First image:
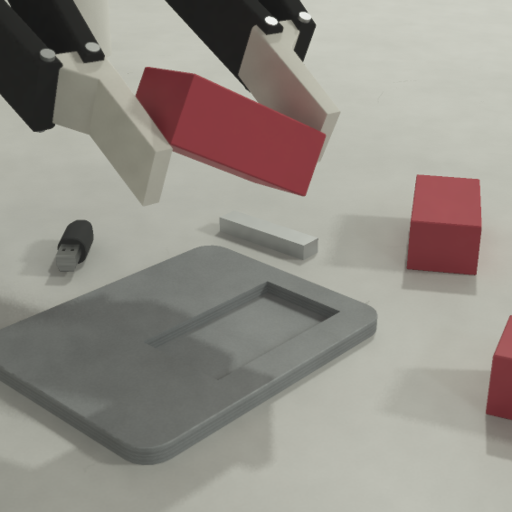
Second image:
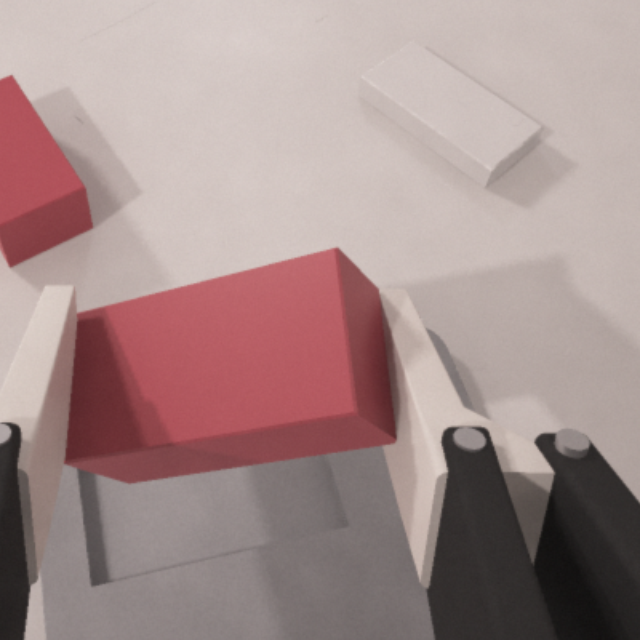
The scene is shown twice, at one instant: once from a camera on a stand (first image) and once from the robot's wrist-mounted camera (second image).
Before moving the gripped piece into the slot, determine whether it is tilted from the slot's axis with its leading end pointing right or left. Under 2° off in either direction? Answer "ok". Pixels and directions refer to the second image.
Right

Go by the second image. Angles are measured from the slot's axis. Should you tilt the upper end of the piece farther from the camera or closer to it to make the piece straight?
farther

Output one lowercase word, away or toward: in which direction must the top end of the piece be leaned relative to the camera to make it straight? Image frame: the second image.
away

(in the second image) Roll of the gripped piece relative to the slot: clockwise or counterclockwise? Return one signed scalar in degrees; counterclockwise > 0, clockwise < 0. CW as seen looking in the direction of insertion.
-13

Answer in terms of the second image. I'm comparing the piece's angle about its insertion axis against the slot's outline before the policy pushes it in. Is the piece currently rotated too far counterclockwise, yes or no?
No.

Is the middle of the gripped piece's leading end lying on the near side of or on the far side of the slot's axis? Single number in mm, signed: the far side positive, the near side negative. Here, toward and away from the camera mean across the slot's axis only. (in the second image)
-2.6
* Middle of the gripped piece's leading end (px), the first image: (216, 165)
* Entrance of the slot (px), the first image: (245, 326)
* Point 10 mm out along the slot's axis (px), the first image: (245, 301)
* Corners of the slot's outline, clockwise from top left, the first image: (142, 341), (267, 281), (340, 311), (217, 380)
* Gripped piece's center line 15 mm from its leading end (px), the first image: (231, 122)
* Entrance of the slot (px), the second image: (207, 481)
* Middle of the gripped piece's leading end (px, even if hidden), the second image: (252, 388)
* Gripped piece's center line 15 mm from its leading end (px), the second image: (216, 368)
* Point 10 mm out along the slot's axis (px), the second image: (206, 467)
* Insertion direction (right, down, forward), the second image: [0.01, 0.63, 0.77]
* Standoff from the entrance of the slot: 62.2 mm
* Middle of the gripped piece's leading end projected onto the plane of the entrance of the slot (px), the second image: (244, 493)
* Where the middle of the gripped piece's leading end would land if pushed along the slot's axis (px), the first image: (218, 330)

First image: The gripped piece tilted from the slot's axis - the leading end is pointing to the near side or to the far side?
Near side

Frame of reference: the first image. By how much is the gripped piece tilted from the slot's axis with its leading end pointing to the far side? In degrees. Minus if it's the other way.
-23
